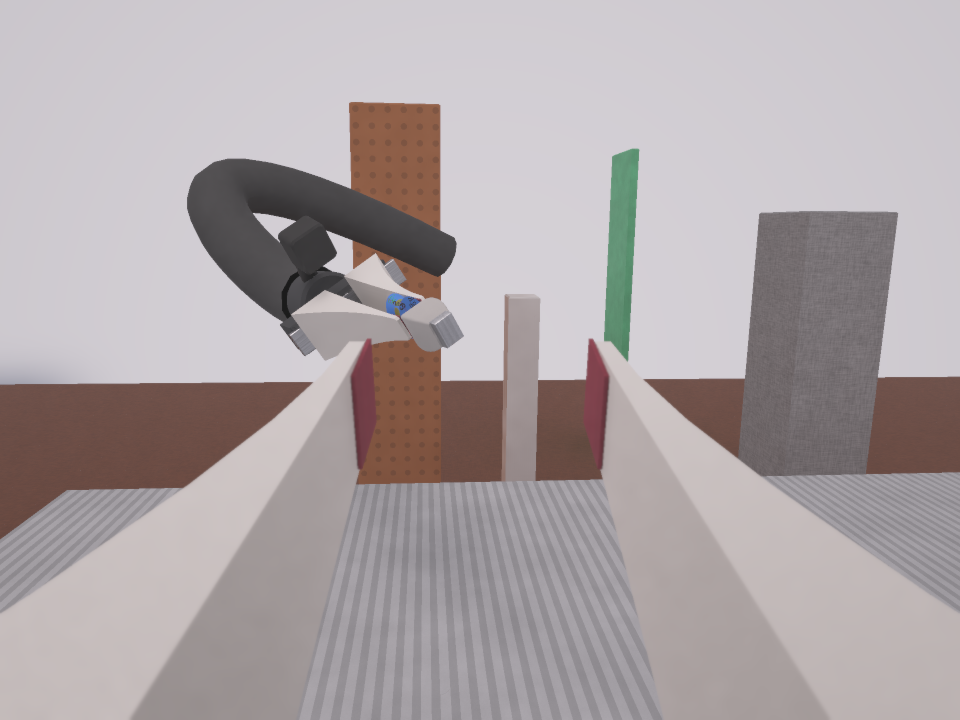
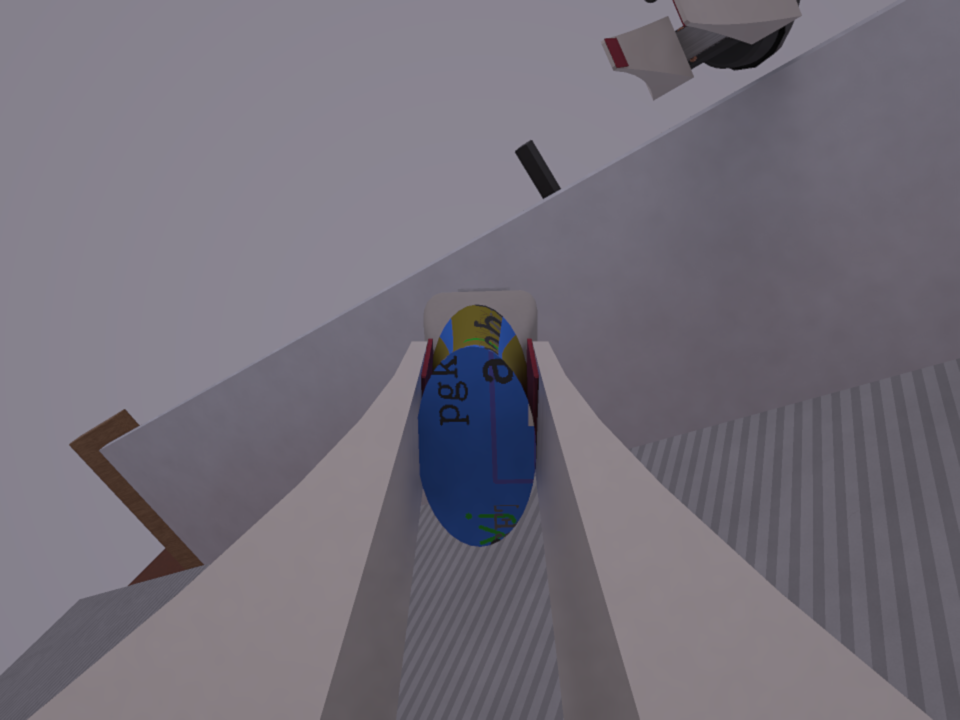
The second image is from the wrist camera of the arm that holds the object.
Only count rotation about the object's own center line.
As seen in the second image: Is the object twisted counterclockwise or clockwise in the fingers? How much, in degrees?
counterclockwise, 2°
